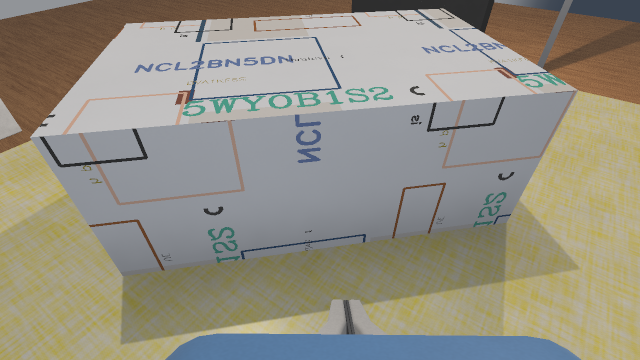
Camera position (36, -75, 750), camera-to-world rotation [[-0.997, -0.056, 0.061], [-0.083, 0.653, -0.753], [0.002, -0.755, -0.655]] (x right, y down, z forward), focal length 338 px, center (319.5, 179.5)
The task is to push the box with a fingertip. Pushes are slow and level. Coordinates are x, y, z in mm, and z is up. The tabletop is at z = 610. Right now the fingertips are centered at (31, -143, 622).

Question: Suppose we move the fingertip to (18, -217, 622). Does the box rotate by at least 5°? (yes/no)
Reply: yes

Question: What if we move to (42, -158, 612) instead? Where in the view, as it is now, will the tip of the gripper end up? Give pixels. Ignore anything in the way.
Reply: (321, 287)

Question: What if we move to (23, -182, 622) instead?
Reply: (364, 236)
